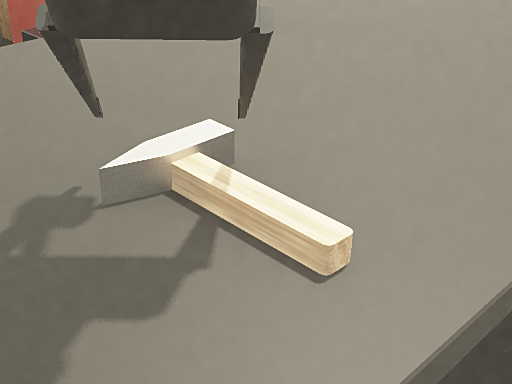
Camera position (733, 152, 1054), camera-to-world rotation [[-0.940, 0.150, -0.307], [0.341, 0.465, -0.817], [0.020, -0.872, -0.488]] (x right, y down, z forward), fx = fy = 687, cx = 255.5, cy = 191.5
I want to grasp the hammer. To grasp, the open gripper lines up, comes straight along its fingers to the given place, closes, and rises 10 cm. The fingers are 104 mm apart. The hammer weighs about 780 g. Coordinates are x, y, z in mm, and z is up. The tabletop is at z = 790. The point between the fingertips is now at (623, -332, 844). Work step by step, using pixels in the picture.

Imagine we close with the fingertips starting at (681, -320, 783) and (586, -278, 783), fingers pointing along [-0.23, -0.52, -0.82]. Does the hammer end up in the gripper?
Open fingertips: (104, 203) and (237, 210)
Their height above the table: -7 mm
Way in: a finger hits the hammer at (235, 190).
Answer: No.
